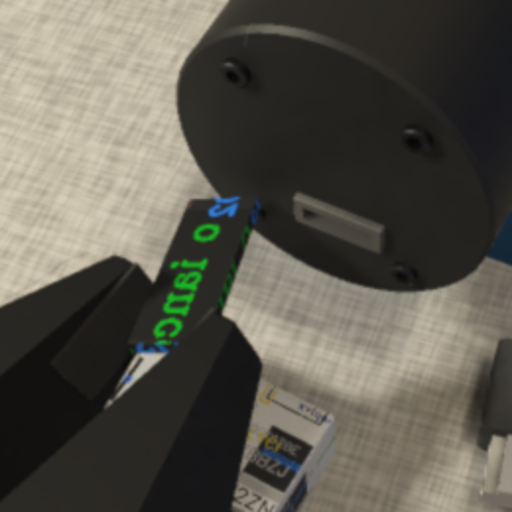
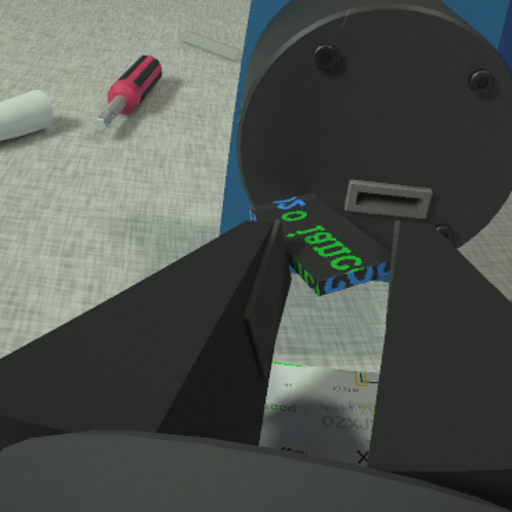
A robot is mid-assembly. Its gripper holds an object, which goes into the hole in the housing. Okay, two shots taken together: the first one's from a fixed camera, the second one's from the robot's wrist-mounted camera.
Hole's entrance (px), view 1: [337, 226]
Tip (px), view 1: [225, 202]
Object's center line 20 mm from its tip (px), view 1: [201, 262]
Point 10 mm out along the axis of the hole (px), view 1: [315, 261]
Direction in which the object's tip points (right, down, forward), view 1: [0.21, -0.77, 0.61]
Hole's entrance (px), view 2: [389, 201]
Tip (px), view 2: [281, 206]
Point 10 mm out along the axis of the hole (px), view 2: [396, 221]
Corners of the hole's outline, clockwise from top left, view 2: [357, 191], [423, 198], [419, 211], [355, 204]
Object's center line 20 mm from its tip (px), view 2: [310, 233]
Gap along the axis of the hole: 2.8 mm
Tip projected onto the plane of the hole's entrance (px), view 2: [281, 200]
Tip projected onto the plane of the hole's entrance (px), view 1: [231, 193]
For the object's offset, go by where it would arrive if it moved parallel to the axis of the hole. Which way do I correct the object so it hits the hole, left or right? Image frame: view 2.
right
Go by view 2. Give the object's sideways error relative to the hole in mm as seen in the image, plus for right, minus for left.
-26.0 mm
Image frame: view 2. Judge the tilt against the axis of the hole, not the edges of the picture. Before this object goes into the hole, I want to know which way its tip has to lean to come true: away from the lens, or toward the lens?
Toward the lens
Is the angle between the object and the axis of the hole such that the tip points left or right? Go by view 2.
Left
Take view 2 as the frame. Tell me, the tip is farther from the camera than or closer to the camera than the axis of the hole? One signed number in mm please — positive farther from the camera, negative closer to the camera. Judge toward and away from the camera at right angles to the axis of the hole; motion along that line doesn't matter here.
-5.1
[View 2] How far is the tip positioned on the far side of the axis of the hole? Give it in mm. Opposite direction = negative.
-5.1
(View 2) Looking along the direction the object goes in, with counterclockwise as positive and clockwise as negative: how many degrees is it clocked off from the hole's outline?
15°
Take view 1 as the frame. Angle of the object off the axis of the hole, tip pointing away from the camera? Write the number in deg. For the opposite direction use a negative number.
19
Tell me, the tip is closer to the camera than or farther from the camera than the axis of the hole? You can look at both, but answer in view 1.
Farther
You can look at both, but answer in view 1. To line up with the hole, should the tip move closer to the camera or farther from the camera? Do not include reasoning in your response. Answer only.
Closer
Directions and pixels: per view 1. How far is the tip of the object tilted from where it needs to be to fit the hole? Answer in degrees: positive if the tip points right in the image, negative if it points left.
-9°
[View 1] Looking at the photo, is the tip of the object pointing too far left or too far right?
It's pointing too far left.
